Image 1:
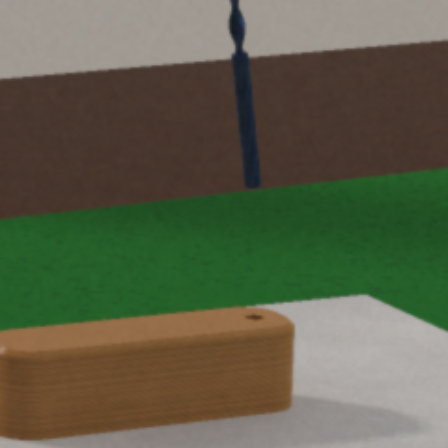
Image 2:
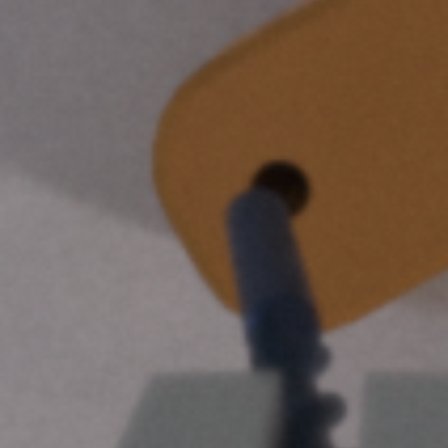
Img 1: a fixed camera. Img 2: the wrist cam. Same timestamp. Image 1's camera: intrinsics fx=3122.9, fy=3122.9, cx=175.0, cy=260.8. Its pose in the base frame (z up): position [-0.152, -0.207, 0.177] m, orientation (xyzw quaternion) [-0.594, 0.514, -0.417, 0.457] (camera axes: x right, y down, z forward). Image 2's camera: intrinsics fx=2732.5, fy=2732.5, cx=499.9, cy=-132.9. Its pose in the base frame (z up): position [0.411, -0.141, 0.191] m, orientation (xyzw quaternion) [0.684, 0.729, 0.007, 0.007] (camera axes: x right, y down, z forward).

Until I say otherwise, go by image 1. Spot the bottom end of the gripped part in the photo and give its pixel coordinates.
(253, 187)

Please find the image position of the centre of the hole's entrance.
(254, 317)

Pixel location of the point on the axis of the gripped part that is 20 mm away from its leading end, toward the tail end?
(243, 84)

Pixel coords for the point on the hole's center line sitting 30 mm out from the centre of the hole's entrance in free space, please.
(259, 166)

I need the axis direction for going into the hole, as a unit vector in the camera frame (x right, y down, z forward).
[-0.03, 0.97, 0.23]

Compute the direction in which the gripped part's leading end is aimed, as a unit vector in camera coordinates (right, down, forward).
[0.10, 0.98, 0.19]

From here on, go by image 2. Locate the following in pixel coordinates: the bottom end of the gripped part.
(256, 218)

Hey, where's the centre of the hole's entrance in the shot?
(279, 190)

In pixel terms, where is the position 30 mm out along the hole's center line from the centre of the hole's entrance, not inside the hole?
(231, 274)

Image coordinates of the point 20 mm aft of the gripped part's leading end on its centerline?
(276, 301)

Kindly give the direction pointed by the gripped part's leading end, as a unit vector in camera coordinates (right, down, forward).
[-0.13, -0.06, 0.99]

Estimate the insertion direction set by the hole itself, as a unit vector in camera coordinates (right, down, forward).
[0.00, -0.02, 1.00]

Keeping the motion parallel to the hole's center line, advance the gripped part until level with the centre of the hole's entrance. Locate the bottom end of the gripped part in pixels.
(295, 154)

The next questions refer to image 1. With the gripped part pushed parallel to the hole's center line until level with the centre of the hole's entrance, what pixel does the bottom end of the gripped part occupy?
(249, 320)

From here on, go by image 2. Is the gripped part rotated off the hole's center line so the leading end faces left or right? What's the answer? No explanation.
Left

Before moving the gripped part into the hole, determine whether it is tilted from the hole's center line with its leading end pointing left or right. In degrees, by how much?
8° left

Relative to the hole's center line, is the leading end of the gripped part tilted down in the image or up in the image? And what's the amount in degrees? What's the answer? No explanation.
2° up

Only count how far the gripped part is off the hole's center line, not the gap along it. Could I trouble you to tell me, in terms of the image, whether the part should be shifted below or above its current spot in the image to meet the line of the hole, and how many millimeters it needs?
Below, 2.3 mm

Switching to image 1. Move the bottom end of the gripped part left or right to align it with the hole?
Right

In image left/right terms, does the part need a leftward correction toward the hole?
No

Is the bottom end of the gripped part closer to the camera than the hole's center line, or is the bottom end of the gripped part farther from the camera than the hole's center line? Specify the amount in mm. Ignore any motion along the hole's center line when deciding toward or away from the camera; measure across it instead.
2.2 mm closer

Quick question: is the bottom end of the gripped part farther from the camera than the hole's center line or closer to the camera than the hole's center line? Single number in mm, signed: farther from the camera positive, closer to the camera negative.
-2.2

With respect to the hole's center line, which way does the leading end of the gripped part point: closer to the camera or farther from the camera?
Closer
